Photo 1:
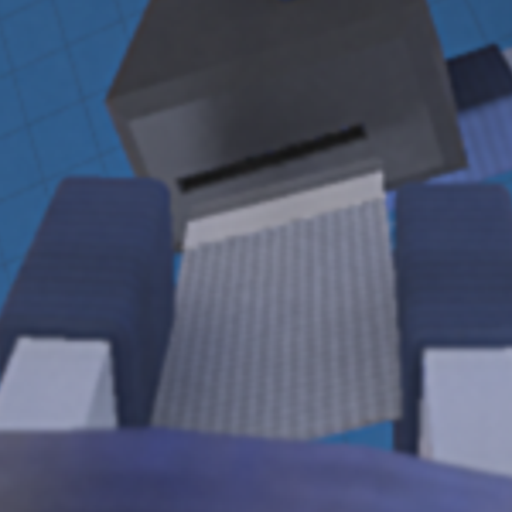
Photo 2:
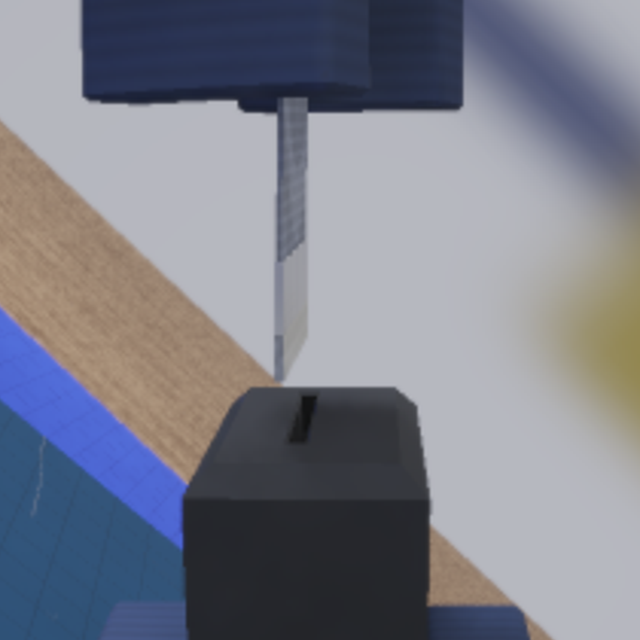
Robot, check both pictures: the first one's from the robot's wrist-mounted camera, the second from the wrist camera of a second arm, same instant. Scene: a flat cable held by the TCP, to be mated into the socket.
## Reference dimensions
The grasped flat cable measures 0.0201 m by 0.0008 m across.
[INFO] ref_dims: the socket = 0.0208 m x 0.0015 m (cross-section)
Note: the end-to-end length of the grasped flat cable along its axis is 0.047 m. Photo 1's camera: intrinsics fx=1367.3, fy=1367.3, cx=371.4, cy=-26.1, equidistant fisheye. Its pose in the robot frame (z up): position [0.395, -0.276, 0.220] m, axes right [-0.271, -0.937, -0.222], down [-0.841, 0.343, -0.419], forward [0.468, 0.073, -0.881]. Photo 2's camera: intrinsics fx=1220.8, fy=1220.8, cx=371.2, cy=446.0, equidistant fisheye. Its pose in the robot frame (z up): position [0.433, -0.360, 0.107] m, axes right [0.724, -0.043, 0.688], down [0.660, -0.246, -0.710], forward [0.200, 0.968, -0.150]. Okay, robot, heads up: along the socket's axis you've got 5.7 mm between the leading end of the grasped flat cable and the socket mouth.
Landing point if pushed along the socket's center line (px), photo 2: (292, 418)
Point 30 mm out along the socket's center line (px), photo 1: (256, 297)
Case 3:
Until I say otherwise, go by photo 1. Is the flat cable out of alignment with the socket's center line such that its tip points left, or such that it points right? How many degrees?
1° left
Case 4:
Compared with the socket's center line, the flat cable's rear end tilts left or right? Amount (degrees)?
1° right
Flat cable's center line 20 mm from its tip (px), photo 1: (281, 274)
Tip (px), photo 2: (292, 358)
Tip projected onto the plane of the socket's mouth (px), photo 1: (287, 163)
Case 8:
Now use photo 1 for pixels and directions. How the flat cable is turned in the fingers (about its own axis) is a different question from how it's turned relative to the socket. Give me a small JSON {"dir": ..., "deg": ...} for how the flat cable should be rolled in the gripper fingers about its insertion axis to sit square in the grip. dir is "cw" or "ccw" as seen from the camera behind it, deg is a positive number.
{"dir": "cw", "deg": 16}
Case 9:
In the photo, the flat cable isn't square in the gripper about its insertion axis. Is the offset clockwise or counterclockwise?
Counterclockwise
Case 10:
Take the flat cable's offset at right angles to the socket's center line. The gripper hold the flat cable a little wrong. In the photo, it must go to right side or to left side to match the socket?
Left side
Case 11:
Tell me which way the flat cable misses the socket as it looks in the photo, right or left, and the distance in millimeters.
Right, 2 millimeters
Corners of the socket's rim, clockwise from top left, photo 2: (302, 392), (317, 392), (305, 442), (287, 442)
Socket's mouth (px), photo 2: (303, 415)
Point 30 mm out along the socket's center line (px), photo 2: (302, 90)
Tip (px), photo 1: (285, 185)
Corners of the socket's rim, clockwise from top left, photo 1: (177, 180), (361, 125), (366, 138), (182, 192)
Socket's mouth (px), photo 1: (270, 159)
